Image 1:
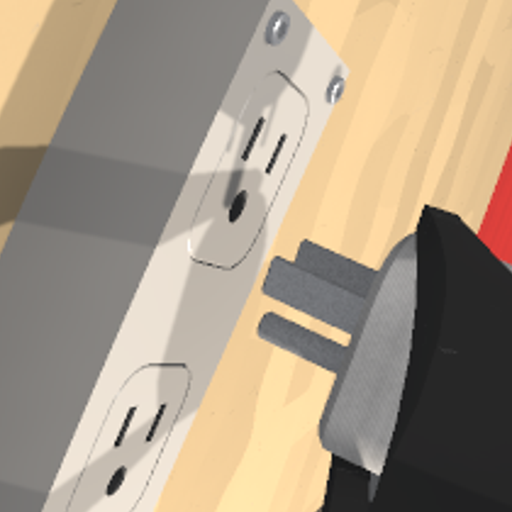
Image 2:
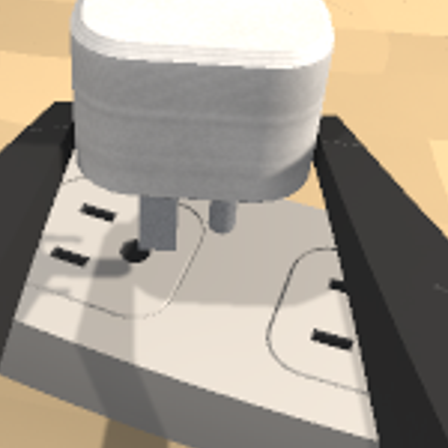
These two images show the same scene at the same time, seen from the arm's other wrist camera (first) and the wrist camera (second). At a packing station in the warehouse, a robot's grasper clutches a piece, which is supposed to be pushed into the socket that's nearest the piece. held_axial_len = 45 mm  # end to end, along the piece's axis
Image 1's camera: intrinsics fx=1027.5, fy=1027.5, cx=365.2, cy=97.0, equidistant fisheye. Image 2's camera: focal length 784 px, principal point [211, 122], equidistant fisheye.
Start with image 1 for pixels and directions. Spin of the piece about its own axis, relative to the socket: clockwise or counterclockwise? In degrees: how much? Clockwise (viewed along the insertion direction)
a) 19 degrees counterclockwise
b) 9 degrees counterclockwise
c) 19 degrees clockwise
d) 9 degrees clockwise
a
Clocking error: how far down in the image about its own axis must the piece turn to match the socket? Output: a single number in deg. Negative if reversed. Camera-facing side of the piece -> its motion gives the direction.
-19
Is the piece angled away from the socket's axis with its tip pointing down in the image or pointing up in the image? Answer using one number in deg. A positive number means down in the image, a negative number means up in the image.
0
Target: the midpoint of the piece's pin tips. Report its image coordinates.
[273, 292]
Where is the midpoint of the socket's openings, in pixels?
[252, 174]
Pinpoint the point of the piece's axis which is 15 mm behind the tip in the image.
[355, 330]
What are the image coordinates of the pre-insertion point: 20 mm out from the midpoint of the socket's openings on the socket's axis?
[359, 221]
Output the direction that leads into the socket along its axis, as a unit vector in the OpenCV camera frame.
[-0.89, -0.35, 0.28]
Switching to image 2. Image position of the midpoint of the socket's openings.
[107, 242]
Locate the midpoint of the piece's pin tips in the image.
[188, 224]
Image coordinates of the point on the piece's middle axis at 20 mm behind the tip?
[194, 137]
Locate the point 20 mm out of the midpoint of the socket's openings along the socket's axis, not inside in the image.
[103, 166]
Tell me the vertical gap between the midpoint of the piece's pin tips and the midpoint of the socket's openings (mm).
12
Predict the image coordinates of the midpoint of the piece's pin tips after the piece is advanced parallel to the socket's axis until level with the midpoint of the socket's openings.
[186, 265]
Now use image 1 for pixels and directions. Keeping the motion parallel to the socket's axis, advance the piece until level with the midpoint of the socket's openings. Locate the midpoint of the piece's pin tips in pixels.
[213, 263]
